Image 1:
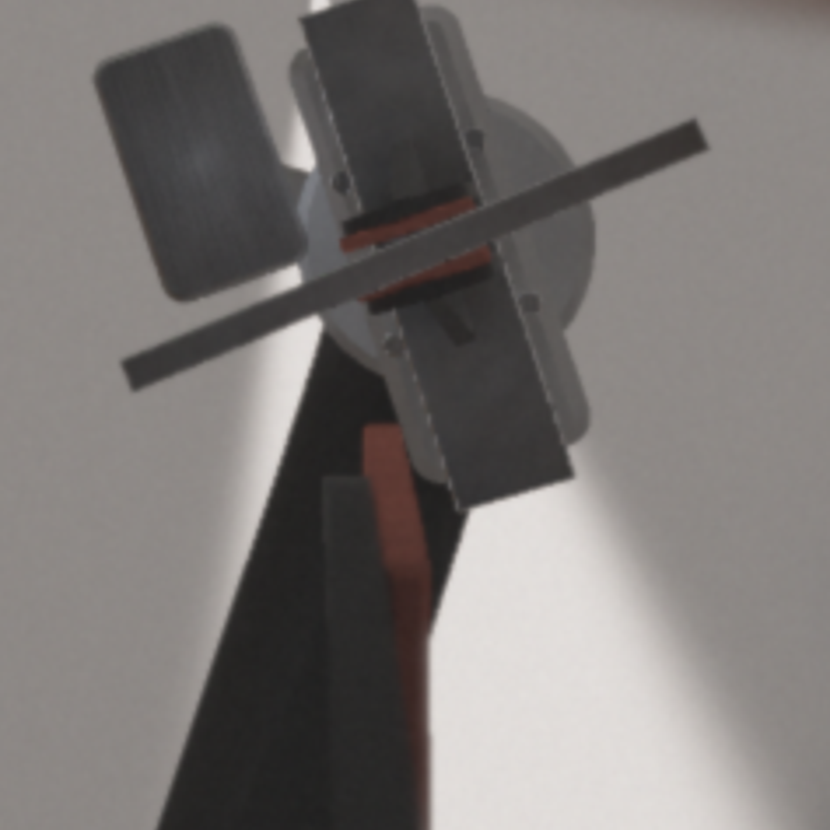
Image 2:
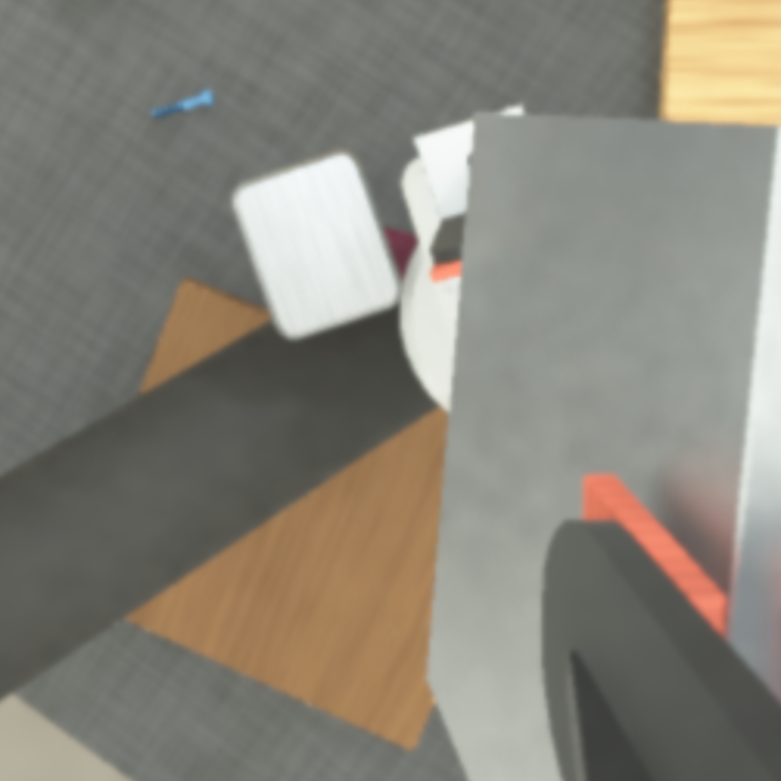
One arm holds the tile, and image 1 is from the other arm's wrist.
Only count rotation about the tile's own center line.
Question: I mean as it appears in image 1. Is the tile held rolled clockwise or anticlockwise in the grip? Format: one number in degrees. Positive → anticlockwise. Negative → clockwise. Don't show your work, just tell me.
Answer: 5

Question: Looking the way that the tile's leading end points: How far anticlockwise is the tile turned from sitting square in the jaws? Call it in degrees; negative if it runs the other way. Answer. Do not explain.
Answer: -5

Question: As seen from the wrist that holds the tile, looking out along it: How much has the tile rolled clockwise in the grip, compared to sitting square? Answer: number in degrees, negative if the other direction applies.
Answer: 5
